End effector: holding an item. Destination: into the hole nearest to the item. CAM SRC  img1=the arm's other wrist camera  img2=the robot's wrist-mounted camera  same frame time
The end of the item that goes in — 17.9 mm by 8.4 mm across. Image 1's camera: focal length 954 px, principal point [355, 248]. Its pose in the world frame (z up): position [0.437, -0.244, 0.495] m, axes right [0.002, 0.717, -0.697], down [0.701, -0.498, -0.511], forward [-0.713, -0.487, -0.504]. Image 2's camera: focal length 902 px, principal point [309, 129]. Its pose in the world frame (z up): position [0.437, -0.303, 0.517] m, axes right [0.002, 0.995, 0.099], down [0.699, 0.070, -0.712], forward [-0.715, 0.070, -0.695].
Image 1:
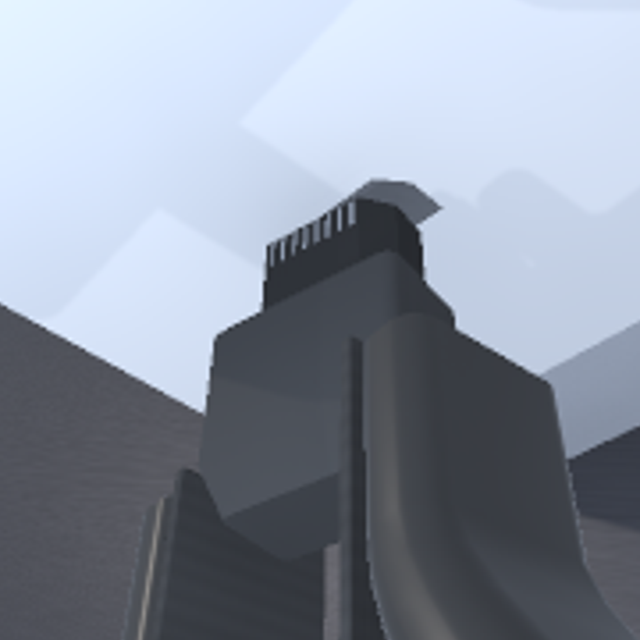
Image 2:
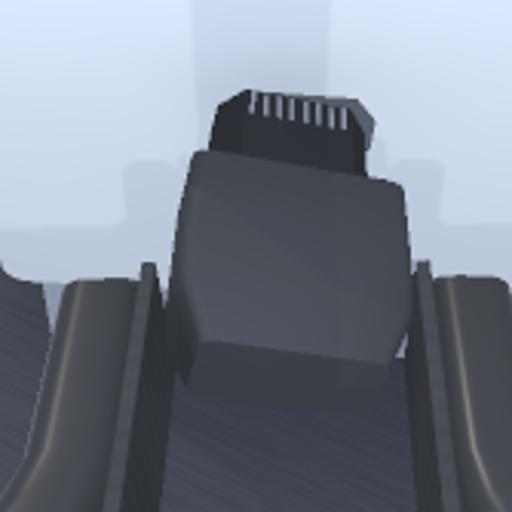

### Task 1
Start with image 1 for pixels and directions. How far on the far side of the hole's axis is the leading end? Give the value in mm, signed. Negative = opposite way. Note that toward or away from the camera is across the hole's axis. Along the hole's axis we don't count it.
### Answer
-0.6

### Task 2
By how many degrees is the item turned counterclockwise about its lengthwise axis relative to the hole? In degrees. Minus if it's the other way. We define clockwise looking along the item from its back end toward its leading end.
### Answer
-9

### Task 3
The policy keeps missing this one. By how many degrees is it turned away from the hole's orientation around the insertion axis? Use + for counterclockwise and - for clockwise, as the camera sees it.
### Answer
-9°

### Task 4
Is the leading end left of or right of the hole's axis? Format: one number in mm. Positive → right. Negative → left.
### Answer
-2.7

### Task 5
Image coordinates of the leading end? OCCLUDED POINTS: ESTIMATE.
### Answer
[334, 242]

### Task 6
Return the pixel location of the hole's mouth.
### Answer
[358, 228]

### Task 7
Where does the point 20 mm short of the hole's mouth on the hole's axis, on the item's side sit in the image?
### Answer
[359, 365]

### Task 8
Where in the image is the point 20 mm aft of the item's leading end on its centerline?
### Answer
[331, 384]

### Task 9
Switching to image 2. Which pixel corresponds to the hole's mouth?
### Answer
[301, 121]

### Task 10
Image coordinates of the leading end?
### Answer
[290, 122]

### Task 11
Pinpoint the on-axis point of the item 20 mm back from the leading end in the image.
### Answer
[288, 258]

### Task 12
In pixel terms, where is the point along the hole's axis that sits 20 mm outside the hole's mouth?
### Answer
[300, 250]

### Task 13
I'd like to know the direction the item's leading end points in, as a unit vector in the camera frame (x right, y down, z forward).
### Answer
[0.00, -0.70, 0.71]

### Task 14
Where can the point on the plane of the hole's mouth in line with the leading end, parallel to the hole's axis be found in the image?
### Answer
[290, 106]

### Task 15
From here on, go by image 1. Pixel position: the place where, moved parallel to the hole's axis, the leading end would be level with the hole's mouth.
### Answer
[334, 225]
